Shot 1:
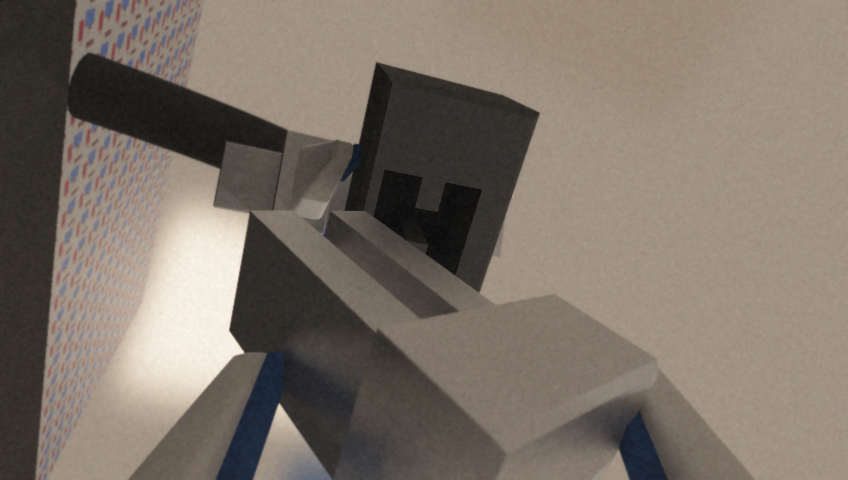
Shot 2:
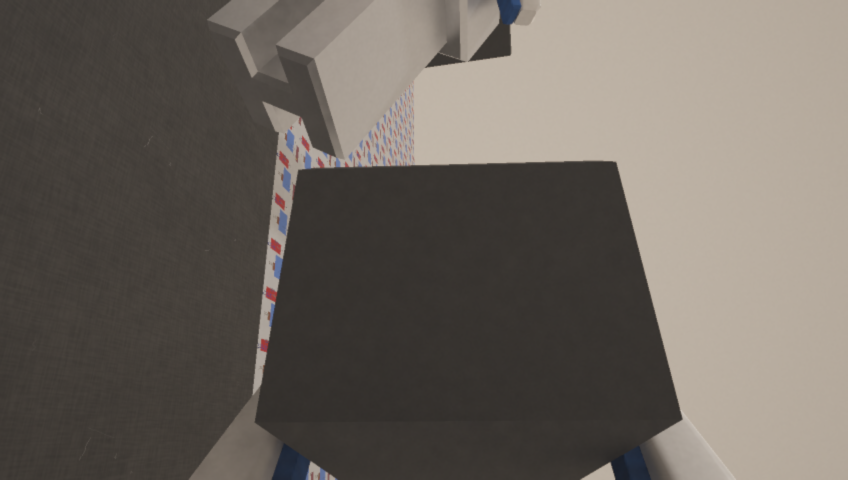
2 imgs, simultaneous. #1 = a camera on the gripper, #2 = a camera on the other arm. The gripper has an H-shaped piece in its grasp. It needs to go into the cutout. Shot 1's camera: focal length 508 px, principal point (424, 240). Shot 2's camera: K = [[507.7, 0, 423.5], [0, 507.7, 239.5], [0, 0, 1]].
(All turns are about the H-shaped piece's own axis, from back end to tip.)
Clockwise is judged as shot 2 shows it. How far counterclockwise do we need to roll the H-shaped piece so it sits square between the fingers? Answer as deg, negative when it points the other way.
-22
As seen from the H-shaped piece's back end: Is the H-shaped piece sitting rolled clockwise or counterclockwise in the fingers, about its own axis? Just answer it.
clockwise
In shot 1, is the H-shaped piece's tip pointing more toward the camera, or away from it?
away
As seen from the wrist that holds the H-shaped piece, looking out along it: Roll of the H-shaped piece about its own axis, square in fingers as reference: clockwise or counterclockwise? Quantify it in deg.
clockwise, 22 deg
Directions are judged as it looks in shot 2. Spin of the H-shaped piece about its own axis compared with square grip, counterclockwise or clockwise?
counterclockwise
